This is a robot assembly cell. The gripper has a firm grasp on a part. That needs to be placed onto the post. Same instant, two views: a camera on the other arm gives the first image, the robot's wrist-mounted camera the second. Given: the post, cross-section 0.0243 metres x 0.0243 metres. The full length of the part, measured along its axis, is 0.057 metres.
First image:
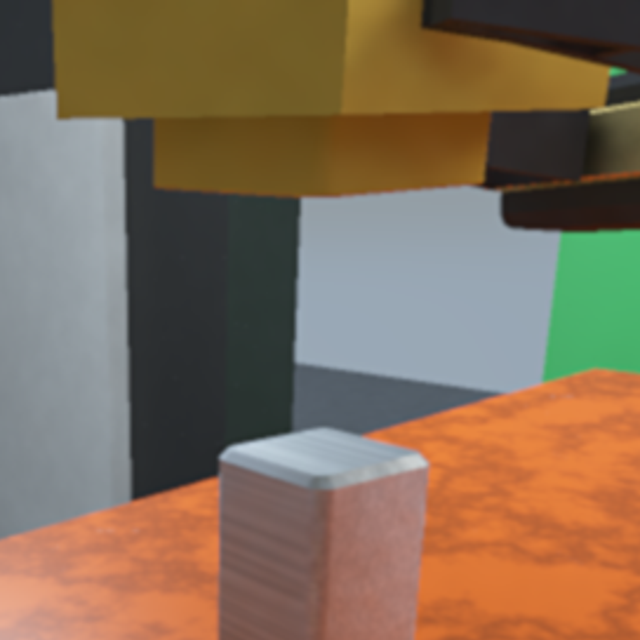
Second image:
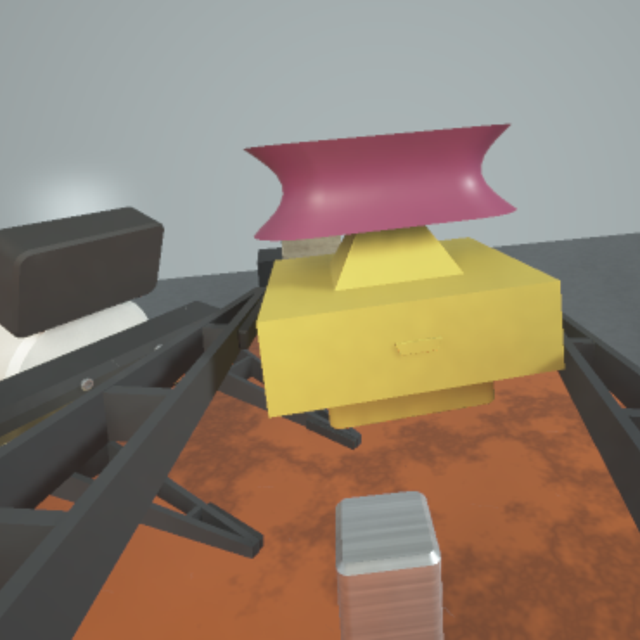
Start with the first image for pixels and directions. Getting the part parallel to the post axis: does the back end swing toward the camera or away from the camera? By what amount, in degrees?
away, 3°
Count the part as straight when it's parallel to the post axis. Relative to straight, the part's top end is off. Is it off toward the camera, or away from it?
toward
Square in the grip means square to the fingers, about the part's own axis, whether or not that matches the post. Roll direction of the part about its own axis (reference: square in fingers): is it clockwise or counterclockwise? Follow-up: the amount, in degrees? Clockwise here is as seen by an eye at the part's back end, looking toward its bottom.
counterclockwise, 11°
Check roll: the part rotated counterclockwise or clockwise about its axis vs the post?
counterclockwise
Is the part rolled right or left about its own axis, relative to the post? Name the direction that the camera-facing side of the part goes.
right
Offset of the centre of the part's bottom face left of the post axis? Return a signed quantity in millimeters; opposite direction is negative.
3.0
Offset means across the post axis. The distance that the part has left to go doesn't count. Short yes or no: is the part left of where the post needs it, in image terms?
Yes
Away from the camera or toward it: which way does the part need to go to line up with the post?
toward
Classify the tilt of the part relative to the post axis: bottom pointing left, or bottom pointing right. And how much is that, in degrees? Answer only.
left, 1°
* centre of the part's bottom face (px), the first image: (314, 186)
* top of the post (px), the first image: (323, 450)
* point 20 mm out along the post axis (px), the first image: (329, 318)
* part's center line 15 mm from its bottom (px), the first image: (321, 72)
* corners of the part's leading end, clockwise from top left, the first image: (147, 187), (309, 176), (490, 184), (321, 199)
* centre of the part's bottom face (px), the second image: (400, 379)
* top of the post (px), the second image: (384, 523)
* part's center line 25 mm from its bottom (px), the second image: (391, 276)
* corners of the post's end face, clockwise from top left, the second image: (341, 498), (419, 490), (434, 552), (342, 564)
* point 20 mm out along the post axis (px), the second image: (380, 449)
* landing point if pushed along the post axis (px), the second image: (407, 525)
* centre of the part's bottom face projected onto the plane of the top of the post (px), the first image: (303, 441)
